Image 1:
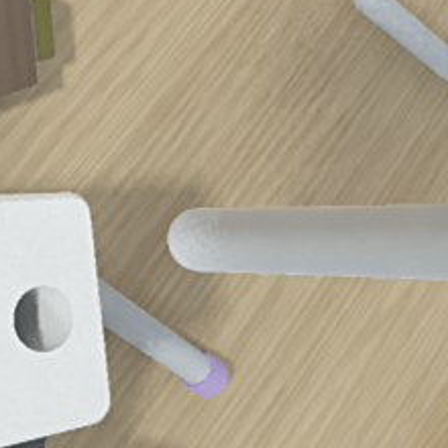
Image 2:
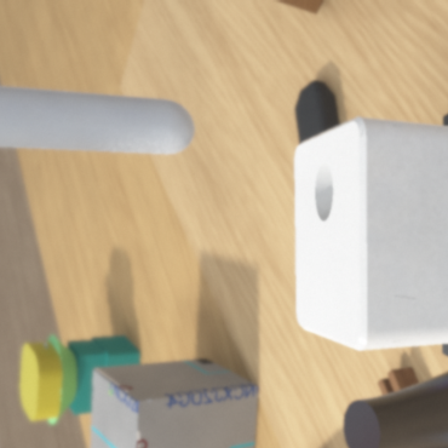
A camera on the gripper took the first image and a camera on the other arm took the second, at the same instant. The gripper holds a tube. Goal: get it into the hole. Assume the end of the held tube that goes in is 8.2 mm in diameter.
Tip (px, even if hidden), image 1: (180, 239)
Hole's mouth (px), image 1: (43, 319)
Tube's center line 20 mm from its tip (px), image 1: (287, 240)
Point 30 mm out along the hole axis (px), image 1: (192, 331)
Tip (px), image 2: (194, 128)
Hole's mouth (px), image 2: (323, 192)
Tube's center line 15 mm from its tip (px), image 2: (84, 121)
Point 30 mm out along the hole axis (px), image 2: (107, 183)
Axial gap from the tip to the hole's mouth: 17.5 mm
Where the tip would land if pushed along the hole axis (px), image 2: (304, 137)
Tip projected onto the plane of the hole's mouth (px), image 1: (97, 238)
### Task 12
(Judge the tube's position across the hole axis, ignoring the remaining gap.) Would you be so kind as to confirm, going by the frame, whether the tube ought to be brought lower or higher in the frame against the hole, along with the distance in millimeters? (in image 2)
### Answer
Lower, 8.5 mm
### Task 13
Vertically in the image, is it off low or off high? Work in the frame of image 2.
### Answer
High
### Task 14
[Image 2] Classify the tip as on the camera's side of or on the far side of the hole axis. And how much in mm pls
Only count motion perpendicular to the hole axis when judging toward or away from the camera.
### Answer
Far side, 11.2 mm
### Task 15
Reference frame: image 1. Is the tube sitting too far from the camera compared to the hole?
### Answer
Yes
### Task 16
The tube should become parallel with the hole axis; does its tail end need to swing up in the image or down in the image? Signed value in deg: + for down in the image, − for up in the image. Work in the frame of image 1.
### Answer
0
